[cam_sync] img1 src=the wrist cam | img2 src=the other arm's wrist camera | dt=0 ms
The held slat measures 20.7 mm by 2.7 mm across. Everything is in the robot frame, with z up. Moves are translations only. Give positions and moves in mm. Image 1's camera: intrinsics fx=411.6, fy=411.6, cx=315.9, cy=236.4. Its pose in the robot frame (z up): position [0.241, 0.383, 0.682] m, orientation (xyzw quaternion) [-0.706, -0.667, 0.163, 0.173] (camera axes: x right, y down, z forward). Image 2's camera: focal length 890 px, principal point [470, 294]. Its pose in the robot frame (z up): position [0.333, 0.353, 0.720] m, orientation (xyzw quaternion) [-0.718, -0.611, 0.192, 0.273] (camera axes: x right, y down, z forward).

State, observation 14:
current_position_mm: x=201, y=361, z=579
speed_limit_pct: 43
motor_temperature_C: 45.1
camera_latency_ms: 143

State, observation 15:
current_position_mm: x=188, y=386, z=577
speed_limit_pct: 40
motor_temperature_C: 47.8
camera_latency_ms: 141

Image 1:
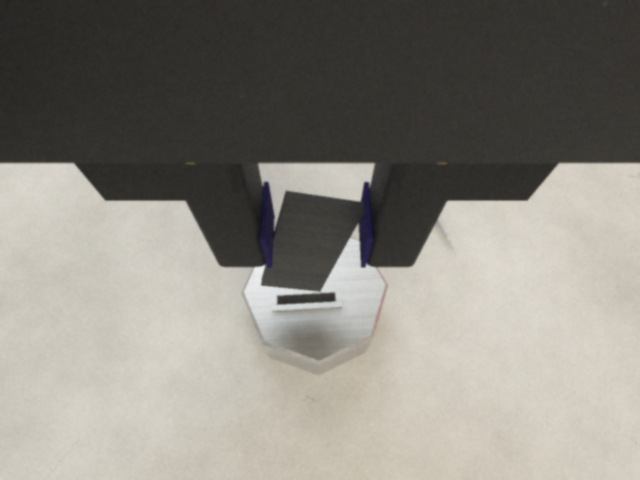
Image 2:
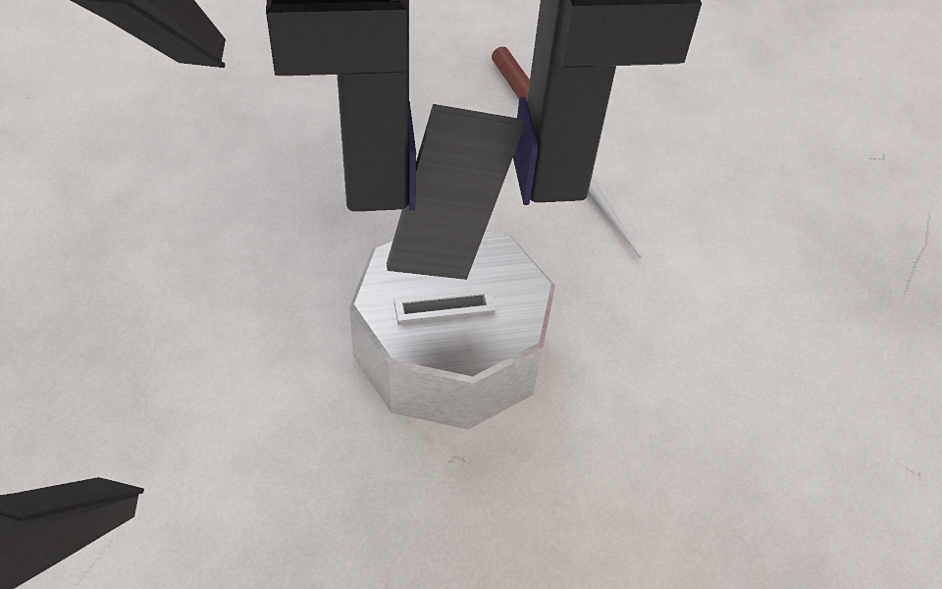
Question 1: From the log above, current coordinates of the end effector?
x=188, y=386, z=577
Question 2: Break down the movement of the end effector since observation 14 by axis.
x=-13, y=25, z=-2
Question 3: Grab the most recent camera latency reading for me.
141 ms
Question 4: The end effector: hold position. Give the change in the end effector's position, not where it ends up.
x=0, y=0, z=0
